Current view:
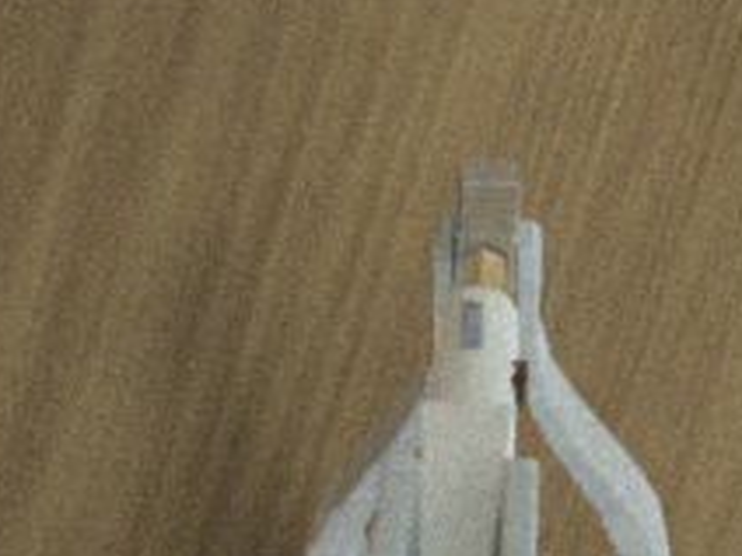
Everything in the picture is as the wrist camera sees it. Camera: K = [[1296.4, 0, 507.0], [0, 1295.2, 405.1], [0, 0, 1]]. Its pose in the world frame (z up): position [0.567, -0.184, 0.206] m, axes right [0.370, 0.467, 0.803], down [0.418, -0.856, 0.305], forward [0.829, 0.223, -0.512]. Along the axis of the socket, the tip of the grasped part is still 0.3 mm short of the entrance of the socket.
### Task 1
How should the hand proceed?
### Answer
It's lined up and straight, so slide it straight in.
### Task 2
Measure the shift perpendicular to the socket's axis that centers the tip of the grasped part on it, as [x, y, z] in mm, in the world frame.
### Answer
[0.0, 0.0, 0.0]
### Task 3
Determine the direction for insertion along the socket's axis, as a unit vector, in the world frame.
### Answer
[0.47, 0.67, -0.58]
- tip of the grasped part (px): [483, 266]
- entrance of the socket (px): [483, 265]
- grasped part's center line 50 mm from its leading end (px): [466, 467]
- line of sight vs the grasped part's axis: 27 degrees
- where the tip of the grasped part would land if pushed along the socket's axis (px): [483, 265]
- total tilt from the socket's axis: 0 degrees
